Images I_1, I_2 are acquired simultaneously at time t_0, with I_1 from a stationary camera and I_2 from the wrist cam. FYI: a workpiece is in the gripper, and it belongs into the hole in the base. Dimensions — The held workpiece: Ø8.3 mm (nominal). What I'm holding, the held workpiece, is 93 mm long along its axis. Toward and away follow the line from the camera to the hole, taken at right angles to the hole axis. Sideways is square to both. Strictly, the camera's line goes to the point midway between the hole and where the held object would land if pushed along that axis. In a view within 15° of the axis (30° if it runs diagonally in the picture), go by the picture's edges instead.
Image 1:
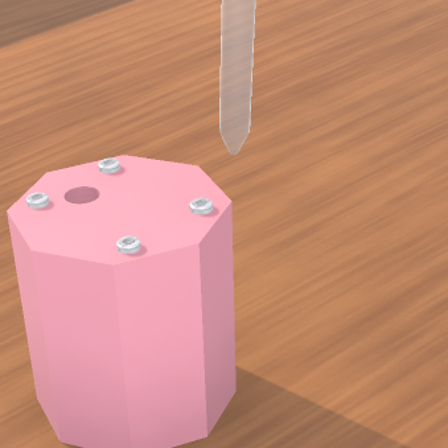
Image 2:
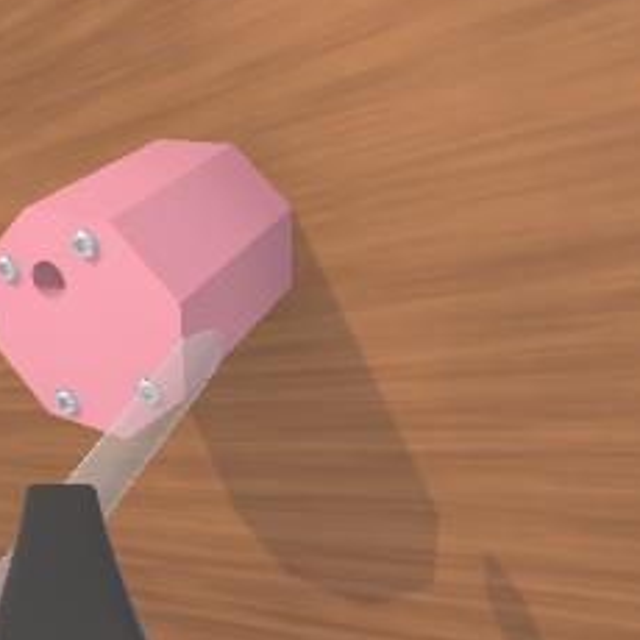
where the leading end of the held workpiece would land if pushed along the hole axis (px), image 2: [222, 326]
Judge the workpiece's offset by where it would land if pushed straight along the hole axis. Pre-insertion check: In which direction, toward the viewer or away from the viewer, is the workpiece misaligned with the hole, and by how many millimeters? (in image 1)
Away from the viewer, 13 mm
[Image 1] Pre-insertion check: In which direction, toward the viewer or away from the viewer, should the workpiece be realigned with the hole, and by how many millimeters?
Toward the viewer, 13 mm
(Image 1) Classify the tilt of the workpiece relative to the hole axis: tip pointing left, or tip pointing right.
left
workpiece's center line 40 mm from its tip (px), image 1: [238, 18]
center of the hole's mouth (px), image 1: [82, 195]
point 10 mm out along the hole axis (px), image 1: [78, 160]
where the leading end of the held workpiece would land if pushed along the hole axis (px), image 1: [233, 162]
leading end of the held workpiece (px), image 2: [216, 332]
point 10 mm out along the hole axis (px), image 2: [21, 297]
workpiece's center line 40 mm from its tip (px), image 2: [105, 474]
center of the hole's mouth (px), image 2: [48, 280]
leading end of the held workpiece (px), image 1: [233, 152]
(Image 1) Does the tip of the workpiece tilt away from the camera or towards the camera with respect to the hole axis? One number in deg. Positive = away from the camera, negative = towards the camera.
11
